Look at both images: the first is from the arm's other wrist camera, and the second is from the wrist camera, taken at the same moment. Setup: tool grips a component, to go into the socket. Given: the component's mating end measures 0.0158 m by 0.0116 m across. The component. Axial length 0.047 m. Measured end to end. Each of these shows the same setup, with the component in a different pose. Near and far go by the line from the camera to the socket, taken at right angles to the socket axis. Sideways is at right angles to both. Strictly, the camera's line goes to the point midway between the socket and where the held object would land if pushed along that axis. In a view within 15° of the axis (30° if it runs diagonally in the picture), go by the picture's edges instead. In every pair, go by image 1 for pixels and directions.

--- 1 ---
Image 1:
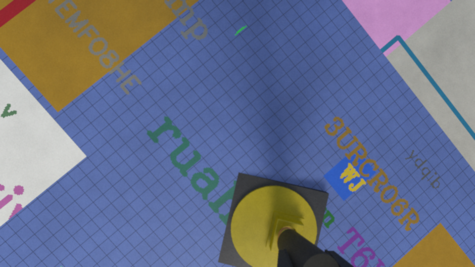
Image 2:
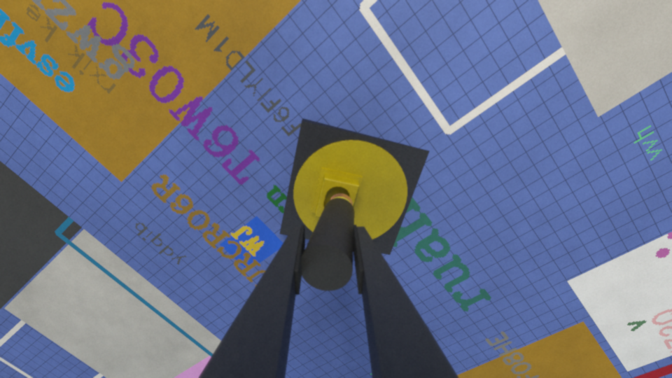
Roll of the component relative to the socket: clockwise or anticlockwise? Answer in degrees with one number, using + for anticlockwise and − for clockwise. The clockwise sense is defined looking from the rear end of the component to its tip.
3
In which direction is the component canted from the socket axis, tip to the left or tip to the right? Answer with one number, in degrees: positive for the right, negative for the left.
-9
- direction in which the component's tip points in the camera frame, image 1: [-0.13, 0.07, 0.99]
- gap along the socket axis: 0.29 cm

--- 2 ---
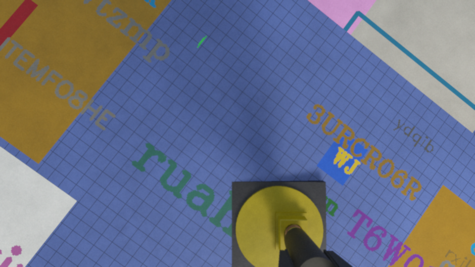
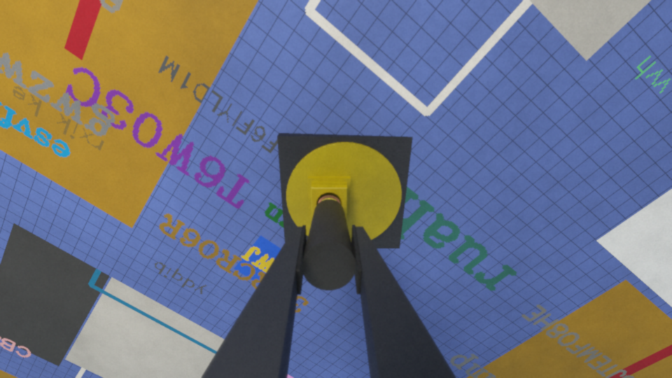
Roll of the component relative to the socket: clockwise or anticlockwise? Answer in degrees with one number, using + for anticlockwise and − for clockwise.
0
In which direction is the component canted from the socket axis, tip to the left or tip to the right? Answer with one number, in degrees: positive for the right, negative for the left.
0
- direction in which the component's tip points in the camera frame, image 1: [0.02, 0.02, 1.00]
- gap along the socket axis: 0.02 cm

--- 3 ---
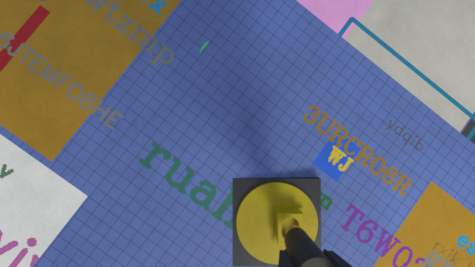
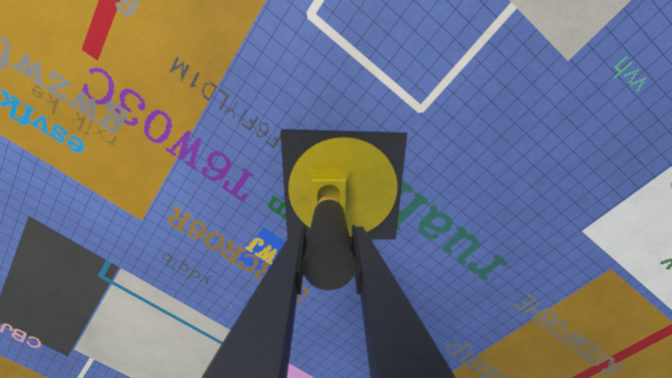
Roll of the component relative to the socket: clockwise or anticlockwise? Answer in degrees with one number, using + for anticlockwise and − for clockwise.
0
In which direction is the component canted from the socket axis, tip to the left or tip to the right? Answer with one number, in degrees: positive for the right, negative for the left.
0
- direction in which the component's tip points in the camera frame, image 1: [0.02, 0.01, 1.00]
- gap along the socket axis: 1.09 cm

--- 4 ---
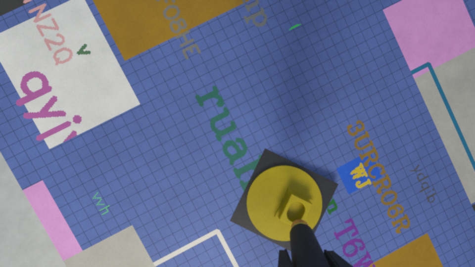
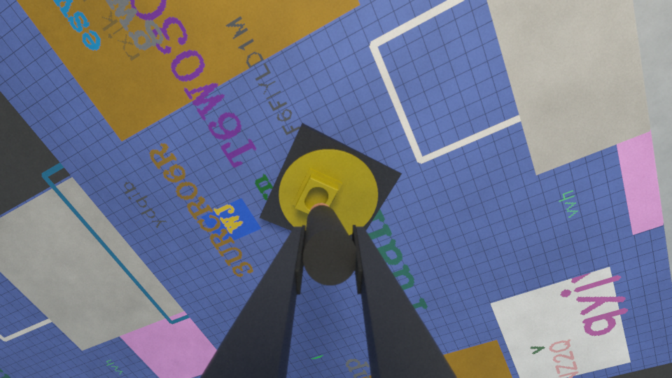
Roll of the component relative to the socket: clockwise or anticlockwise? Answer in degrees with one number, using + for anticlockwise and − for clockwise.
37
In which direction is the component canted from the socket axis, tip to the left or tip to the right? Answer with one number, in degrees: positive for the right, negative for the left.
6
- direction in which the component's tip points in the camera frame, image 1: [0.12, -0.17, 0.98]
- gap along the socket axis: 2.61 cm

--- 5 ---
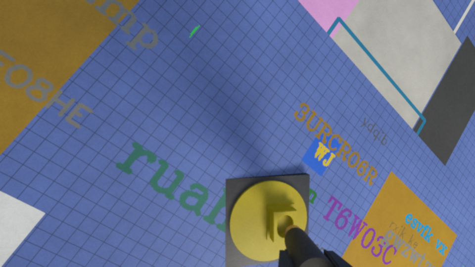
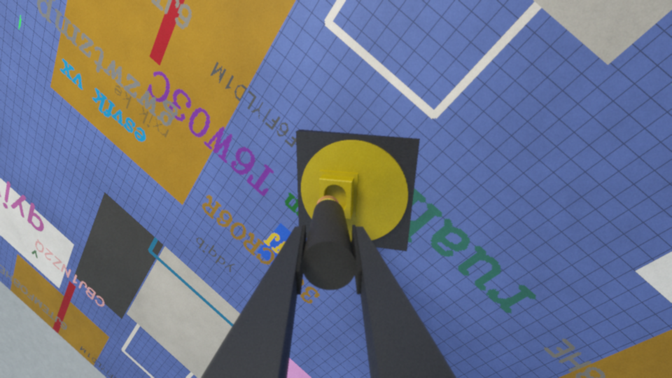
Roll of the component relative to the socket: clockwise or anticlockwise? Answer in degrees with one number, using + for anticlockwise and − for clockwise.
14
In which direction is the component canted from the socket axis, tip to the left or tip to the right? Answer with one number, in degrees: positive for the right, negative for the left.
8
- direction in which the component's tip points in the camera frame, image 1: [0.02, 0.01, 1.00]
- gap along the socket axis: 1.34 cm
